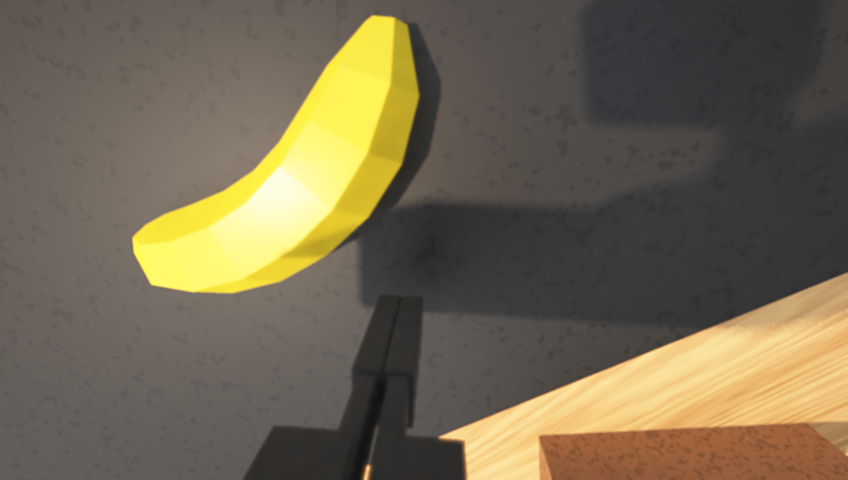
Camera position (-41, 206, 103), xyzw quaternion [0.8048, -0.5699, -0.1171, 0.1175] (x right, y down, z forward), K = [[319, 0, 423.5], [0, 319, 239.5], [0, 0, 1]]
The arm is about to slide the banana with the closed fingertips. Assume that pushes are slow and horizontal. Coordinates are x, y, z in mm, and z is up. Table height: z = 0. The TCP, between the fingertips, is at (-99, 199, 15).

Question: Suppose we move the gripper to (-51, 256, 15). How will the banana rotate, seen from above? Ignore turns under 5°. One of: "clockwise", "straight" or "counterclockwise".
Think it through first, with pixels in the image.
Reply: The push goes from (401, 318) to (250, 106).
In the image, it goes mostly up.
The center of mass is at (281, 199). Projected to the push's height, it's at (277, 201).
The push's line passes right of the center of mass.
Pushing up, right of the center of mass, turns it counterclockwise.
Answer: counterclockwise
